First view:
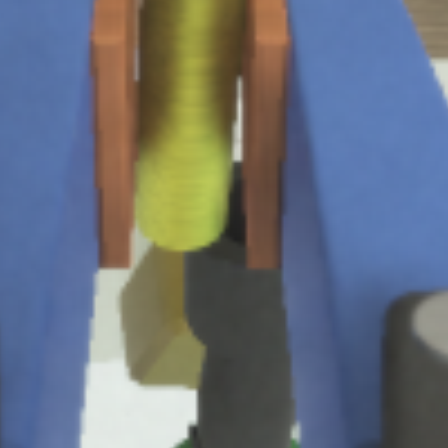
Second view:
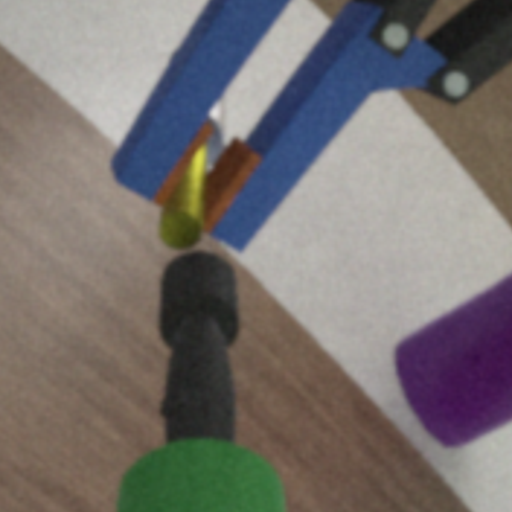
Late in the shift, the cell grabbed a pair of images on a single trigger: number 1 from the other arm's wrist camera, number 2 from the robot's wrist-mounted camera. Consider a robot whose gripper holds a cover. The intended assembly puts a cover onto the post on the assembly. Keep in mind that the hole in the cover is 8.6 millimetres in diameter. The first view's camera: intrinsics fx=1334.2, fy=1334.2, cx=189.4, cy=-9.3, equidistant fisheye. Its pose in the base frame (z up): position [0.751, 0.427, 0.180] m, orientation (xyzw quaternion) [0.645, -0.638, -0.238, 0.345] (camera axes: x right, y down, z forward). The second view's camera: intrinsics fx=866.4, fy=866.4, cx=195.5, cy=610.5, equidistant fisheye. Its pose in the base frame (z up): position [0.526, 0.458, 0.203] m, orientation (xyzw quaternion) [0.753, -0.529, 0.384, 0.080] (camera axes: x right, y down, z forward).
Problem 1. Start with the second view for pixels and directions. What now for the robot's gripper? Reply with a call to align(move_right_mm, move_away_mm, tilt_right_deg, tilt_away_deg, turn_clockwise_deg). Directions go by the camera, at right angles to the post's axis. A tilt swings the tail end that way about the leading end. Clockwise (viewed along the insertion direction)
align(-3.9, -7.7, -2, -2, 0)
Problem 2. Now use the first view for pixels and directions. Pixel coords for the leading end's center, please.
(258,211)
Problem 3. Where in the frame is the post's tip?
(180,214)
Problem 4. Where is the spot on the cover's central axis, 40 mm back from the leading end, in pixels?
(244,442)
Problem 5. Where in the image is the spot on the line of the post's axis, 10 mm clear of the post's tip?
(175,287)
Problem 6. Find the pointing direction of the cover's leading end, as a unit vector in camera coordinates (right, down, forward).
[0.00, -0.77, -0.63]
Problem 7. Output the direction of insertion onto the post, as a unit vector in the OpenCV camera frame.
[0.05, -0.78, -0.63]
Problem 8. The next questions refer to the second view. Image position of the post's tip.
(180,231)
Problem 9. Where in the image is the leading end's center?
(198,281)
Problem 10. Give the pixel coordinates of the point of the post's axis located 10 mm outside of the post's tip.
(177,258)
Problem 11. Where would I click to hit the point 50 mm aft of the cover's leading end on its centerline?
(200,478)
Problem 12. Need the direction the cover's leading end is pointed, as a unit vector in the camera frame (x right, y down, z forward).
[0.00, -0.81, 0.58]
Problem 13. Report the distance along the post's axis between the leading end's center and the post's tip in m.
0.0045 m
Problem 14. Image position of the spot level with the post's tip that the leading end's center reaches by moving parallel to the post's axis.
(199,269)
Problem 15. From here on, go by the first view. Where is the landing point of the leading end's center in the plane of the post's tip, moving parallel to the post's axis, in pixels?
(263,177)
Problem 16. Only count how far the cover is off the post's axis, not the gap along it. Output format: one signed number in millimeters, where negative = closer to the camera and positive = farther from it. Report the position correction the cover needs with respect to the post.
-5.3
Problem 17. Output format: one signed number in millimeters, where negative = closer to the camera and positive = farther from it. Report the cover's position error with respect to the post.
5.3
